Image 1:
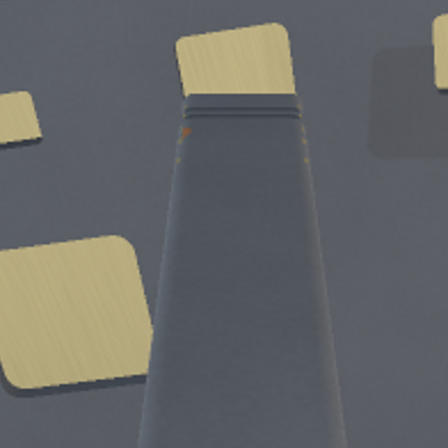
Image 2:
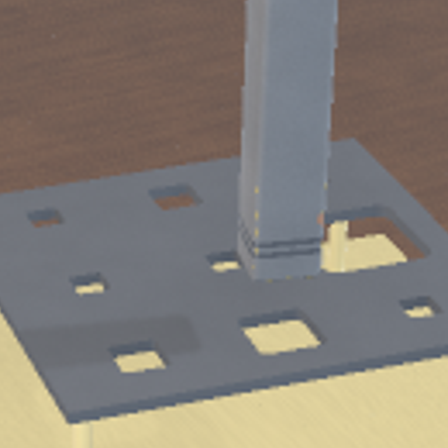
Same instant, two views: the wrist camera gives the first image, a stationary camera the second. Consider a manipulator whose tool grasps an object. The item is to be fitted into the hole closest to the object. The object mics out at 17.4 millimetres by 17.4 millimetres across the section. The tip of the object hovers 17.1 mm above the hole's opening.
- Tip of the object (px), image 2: (278, 264)
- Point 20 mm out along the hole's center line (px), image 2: (286, 260)
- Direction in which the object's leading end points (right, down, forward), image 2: [0.04, 0.82, 0.56]
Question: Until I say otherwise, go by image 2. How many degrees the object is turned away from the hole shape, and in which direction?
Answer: 8.8° clockwise
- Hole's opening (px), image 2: (281, 331)
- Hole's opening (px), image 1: (237, 87)
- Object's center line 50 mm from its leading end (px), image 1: (242, 312)
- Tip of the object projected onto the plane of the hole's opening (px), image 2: (274, 323)
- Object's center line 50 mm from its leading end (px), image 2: (288, 77)
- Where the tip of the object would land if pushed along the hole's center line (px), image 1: (243, 109)
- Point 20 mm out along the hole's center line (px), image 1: (235, 131)
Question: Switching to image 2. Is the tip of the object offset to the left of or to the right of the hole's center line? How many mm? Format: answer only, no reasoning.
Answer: Left, 1.9 mm
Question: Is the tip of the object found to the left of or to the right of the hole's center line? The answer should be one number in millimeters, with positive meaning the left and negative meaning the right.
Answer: 1.9
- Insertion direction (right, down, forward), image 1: [0.01, -0.57, 0.82]
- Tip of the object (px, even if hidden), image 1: (242, 149)
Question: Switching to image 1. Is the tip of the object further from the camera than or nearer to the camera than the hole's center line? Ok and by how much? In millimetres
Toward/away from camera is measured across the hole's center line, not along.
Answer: Further, 3.6 mm
